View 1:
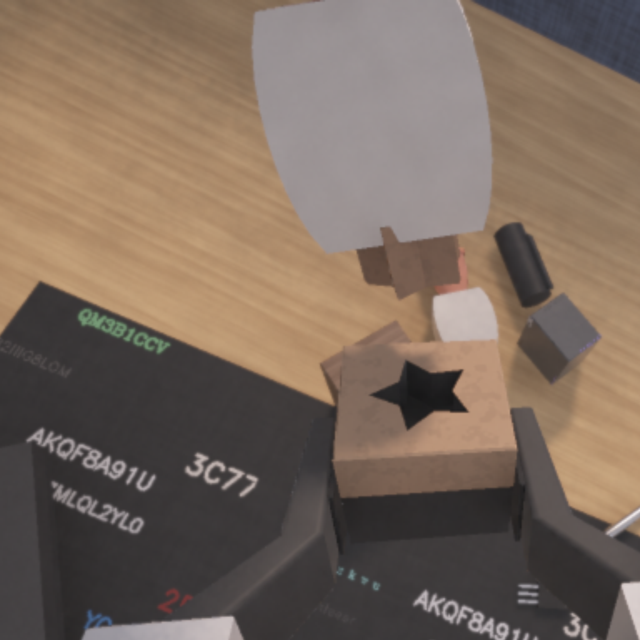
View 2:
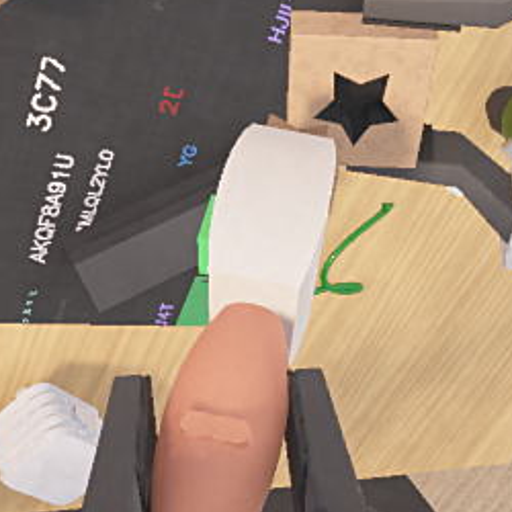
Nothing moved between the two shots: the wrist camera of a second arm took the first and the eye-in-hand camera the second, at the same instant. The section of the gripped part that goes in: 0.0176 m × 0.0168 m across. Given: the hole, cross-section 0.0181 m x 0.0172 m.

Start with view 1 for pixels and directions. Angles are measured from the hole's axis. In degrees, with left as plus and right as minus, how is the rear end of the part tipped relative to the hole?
+9°
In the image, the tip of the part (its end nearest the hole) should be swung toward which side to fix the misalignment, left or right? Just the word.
left
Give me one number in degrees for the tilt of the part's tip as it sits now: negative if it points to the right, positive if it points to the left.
-9°
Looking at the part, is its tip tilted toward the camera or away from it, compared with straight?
toward
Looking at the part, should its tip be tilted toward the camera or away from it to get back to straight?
away
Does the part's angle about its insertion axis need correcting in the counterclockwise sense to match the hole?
Yes.
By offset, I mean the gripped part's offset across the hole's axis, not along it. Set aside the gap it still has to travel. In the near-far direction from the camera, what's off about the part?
It's too far from the camera.
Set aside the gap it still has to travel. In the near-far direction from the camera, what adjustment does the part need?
Move it nearer the camera.
